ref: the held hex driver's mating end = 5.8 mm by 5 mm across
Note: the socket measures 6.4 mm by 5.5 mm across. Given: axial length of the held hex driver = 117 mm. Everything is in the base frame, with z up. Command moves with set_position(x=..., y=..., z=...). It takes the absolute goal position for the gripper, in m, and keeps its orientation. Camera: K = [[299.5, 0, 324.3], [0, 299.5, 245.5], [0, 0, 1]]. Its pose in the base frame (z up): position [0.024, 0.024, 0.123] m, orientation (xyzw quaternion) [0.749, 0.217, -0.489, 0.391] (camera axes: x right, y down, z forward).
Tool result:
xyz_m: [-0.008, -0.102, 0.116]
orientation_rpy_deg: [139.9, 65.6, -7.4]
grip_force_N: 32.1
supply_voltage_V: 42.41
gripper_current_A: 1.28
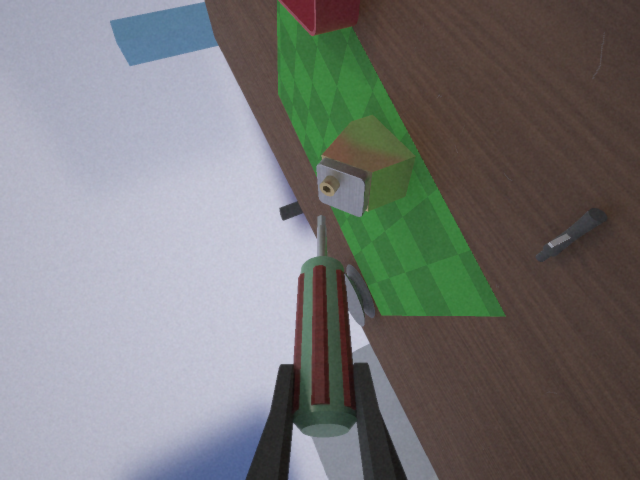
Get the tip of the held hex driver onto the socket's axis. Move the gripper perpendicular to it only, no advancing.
set_position(x=-0.017, y=-0.104, z=0.122)
